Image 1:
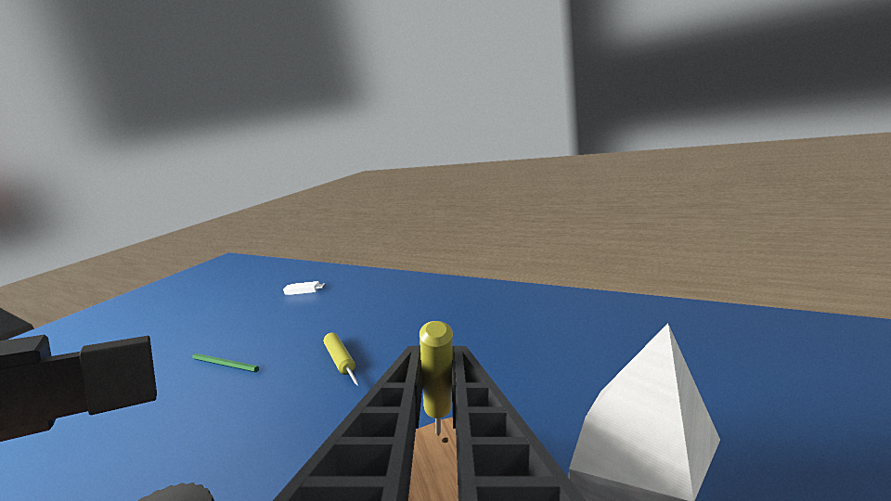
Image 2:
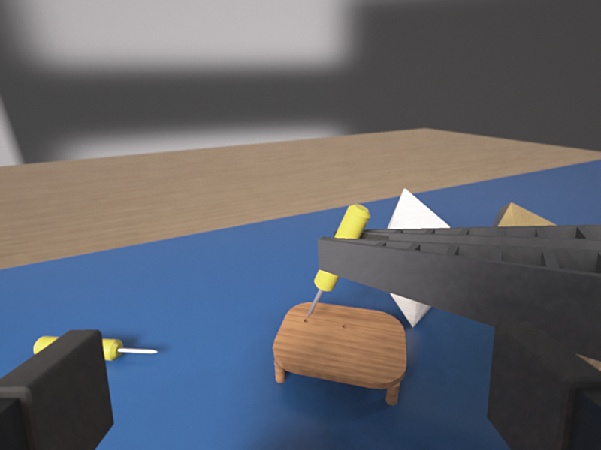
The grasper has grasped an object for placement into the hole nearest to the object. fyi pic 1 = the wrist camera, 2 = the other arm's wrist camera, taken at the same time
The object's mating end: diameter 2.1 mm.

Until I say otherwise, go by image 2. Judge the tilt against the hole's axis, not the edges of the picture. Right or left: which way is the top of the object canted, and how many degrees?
Right, 21 degrees
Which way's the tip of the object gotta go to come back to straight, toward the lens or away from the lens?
Toward
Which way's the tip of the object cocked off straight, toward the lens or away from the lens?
Away
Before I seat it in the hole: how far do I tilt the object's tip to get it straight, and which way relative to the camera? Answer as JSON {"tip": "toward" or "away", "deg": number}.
{"tip": "toward", "deg": 3}
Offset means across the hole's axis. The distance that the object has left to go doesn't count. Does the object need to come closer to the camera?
No.
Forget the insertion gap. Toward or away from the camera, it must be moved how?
Away from the camera
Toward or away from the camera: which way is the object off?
Toward the camera
